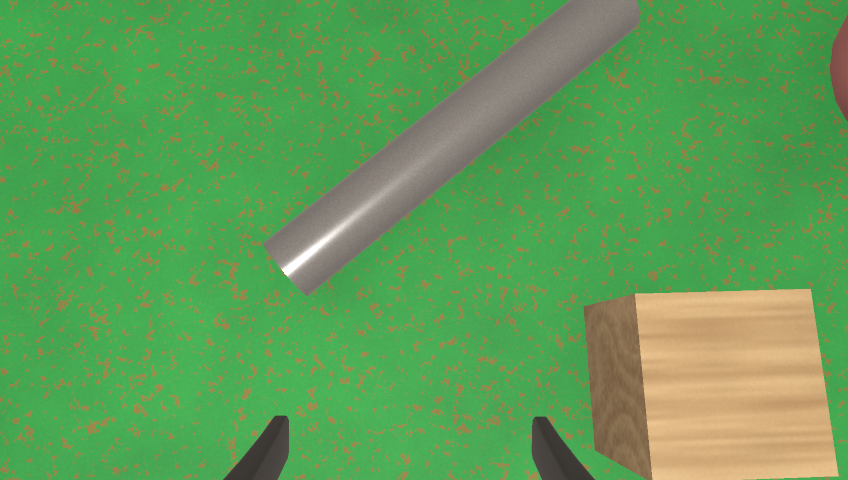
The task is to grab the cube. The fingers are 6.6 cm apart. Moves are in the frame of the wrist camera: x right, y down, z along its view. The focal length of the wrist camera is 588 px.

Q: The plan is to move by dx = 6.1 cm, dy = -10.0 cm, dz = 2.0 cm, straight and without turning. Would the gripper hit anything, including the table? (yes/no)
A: yes
